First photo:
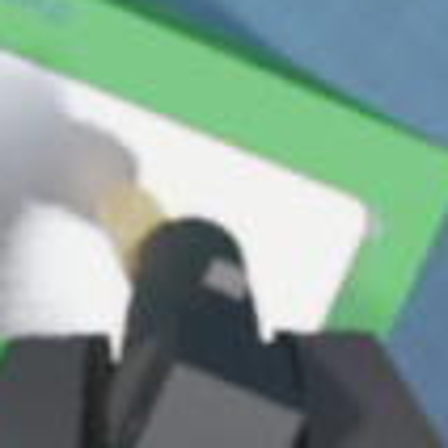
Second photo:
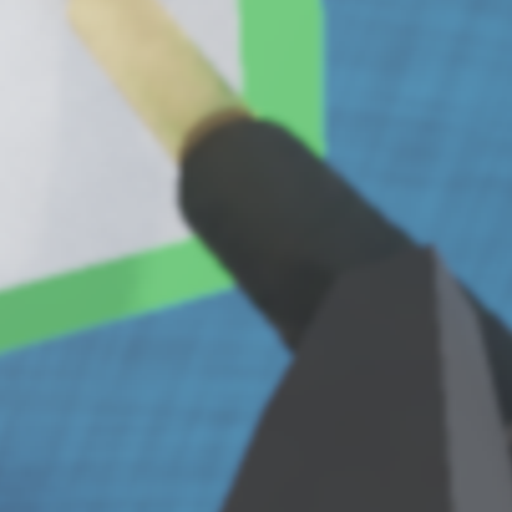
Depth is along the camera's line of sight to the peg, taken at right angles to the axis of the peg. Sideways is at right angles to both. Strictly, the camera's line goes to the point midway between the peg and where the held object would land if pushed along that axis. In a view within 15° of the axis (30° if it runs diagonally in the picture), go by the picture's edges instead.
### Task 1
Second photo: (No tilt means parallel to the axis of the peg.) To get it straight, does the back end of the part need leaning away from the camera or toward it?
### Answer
Away from the camera

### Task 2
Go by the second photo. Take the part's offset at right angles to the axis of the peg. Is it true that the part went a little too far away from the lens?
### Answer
Yes

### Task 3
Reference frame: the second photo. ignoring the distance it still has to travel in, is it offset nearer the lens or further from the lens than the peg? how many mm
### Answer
further from the lens, 3.6 mm
